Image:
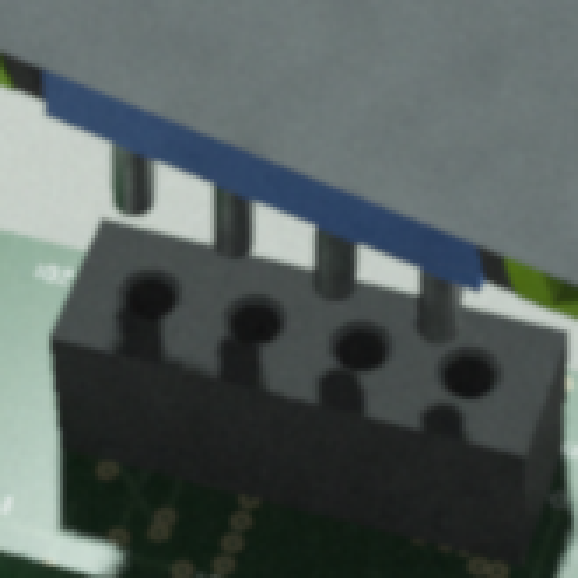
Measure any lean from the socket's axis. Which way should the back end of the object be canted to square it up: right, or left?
It should be canted left.

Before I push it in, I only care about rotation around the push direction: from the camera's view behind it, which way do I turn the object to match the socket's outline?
Counterclockwise

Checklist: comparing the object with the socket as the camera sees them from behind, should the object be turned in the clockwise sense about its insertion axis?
No

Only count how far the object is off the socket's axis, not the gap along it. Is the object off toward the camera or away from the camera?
away from the camera

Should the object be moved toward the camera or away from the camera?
toward the camera

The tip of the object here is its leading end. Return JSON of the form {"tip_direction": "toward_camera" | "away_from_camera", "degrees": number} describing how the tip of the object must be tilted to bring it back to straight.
{"tip_direction": "toward_camera", "degrees": 4}

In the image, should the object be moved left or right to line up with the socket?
Right
